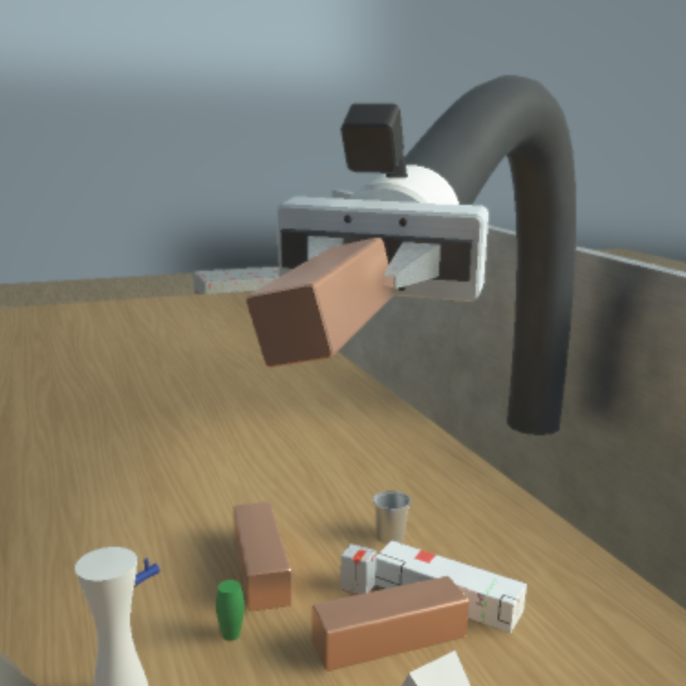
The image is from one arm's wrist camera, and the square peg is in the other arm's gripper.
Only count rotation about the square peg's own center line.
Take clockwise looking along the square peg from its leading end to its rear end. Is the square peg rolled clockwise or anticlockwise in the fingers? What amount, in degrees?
Anticlockwise, 15°
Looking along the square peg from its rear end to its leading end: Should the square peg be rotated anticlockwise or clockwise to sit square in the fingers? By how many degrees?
Anticlockwise, 15°
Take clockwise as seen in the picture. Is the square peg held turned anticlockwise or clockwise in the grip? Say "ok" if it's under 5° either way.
Anticlockwise
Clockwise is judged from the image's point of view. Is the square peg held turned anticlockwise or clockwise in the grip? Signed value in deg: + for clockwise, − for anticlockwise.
-15
